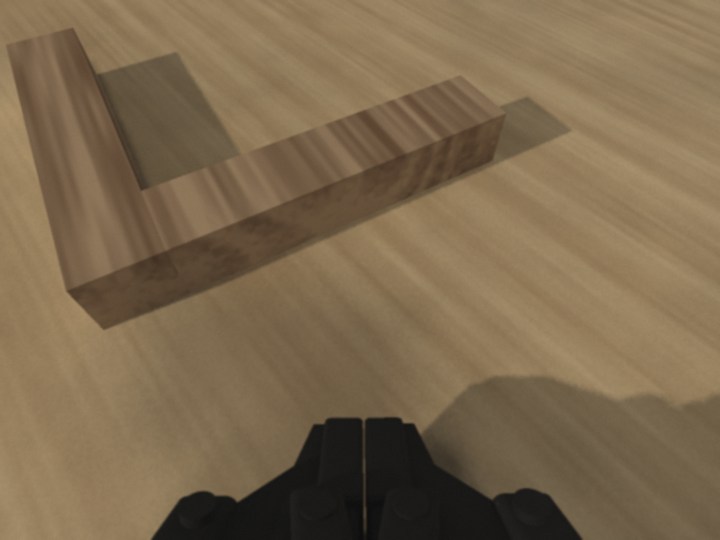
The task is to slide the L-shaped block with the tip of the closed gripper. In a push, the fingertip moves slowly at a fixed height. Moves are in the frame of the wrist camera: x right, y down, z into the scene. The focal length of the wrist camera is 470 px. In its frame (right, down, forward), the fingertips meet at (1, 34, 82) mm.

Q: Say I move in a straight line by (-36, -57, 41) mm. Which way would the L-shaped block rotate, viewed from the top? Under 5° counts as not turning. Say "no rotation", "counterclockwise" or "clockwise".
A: no rotation
